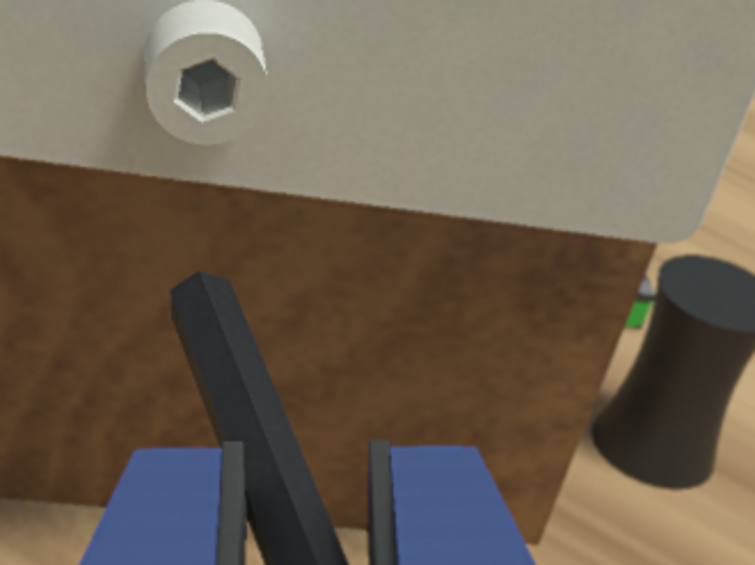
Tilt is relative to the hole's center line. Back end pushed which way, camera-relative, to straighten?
Toward the camera.
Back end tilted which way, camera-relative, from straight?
Away from the camera.
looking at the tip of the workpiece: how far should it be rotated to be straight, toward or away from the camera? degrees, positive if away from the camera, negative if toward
+3.5°
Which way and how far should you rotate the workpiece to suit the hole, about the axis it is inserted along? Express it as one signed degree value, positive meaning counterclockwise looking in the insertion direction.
-11.8°
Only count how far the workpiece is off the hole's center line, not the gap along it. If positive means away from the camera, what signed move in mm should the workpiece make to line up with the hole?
+1.4 mm
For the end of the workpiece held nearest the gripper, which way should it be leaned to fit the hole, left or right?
left
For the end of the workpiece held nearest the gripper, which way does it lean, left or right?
right
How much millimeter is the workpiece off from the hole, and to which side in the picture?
2.1 mm to the left
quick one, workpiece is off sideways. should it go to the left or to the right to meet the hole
to the right
